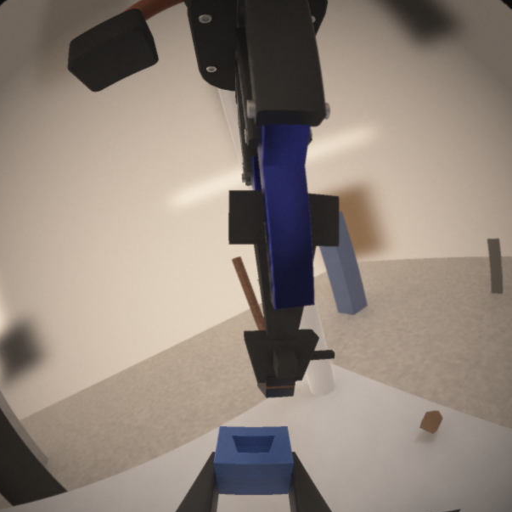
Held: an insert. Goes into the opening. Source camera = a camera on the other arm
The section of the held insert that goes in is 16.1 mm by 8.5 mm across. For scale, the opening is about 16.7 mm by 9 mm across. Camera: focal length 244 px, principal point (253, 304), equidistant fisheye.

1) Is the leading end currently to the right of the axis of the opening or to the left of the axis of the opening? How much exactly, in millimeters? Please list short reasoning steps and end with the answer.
Leading end at (278, 391), opening at (253, 443)
Gap along the axis ≈ 13.3 mm
Pushed straight in, it lands at (276, 416)
Its miss has a component of 21.7 px right
Scale that way ≈ 2.51 px/mm
Offset = 21.7 / 2.51 = 8.6 mm
Answer: 8.6 mm right
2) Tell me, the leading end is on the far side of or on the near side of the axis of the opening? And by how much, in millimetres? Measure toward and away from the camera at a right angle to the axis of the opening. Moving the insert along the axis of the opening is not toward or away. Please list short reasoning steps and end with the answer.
Leading end at (278, 391), opening at (253, 443)
Gap along the axis ≈ 13.3 mm
Pushed straight in, it lands at (276, 416)
Its miss has a component of 28.0 px to the far side
Scale that way ≈ 1.68 px/mm
Offset = 28.0 / 1.68 = 16.7 mm
Answer: 16.7 mm to the far side
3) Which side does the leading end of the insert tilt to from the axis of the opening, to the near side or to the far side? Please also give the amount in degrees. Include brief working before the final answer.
If it were straight, the insert would be seen about 55° from end-on
It's seen about 57° from end-on
Its back end leans 57 - 55 = 2° to the far side, so its leading end points to the near side
Answer: 2 deg to the near side
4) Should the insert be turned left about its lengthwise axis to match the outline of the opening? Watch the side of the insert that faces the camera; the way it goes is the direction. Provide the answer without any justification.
Yes
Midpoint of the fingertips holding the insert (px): (285, 296)
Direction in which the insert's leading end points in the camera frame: [0.00, 0.97, 0.23]
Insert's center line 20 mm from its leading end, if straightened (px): (280, 346)
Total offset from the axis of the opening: 18.8 mm
